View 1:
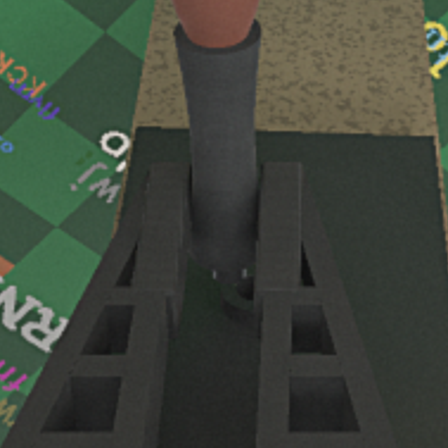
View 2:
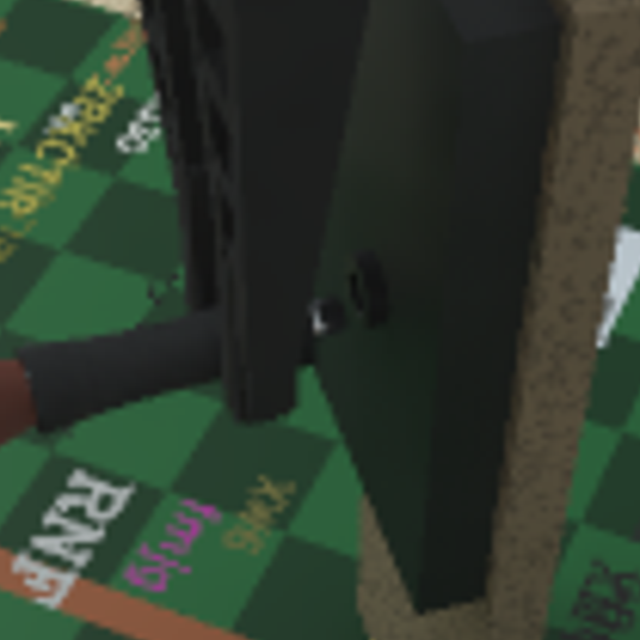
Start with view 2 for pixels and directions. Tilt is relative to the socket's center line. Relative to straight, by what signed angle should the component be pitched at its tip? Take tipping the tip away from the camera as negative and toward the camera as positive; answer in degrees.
+2°
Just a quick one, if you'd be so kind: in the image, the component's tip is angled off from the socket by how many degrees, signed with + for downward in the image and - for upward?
-2°
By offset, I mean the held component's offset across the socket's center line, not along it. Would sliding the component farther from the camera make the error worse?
No
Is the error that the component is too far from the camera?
No
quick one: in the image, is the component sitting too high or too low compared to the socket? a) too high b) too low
b
